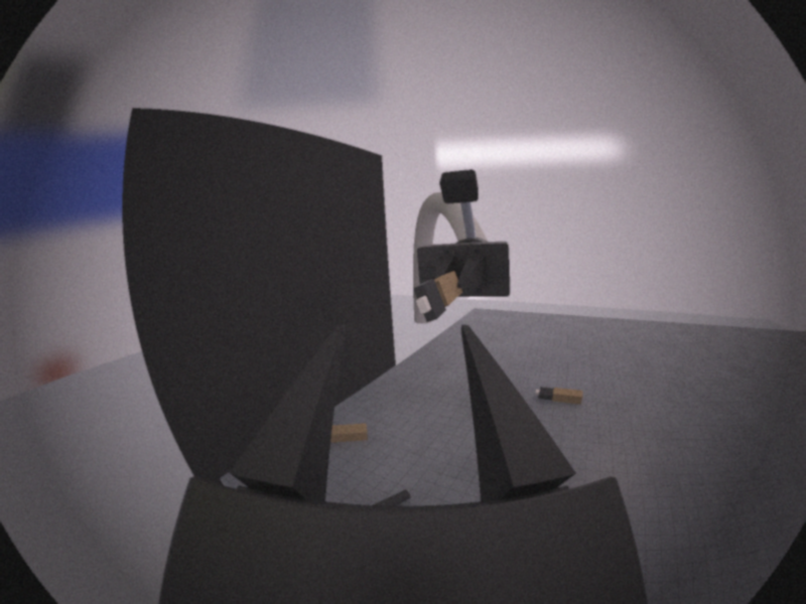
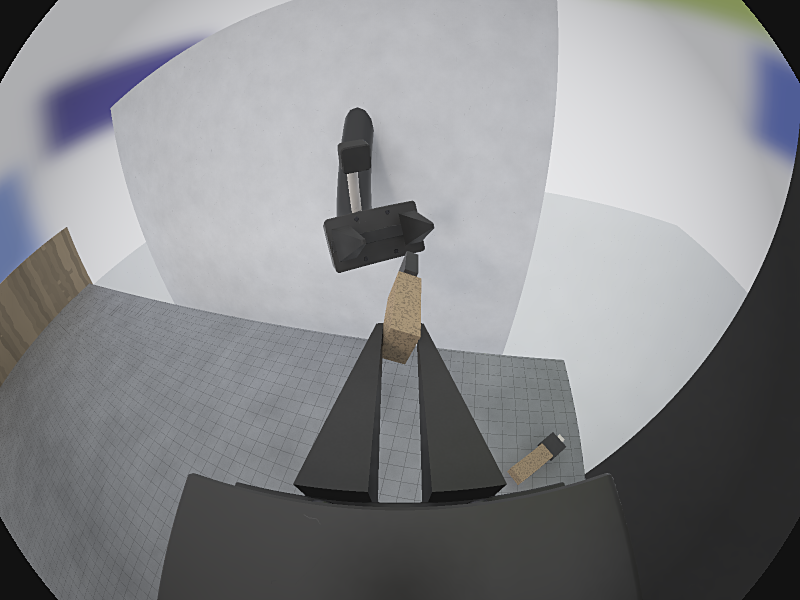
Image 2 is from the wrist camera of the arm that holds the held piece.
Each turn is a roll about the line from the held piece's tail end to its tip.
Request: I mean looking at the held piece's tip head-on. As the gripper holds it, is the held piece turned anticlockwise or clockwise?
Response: Anticlockwise
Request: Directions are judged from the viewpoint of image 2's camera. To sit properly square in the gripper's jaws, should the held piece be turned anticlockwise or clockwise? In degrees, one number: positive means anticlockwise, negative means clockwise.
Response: 19
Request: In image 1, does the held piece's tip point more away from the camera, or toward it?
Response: Toward
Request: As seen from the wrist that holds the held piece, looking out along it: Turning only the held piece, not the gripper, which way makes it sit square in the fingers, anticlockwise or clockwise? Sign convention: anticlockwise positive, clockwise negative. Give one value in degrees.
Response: 19
